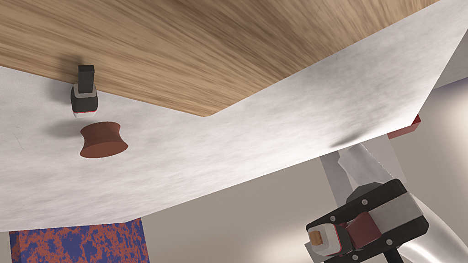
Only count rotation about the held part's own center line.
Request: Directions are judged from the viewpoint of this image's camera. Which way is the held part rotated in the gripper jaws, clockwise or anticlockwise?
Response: clockwise
